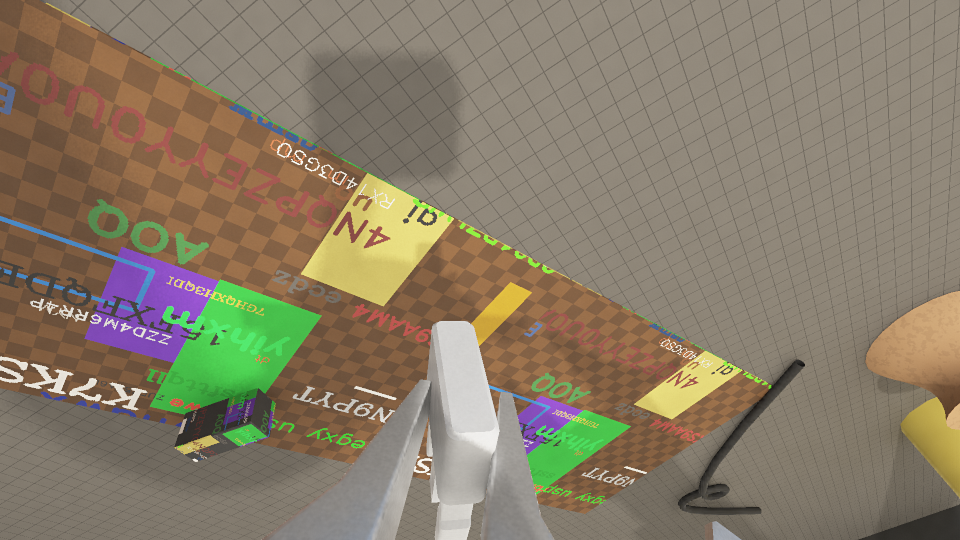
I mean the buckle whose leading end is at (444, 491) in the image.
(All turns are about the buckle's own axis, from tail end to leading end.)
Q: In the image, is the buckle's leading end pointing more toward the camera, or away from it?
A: away
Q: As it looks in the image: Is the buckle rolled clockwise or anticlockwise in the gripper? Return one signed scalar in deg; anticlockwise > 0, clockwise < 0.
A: 17
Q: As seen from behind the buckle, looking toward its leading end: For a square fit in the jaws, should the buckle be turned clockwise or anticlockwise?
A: clockwise
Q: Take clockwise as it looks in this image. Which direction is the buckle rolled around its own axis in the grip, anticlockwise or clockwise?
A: anticlockwise
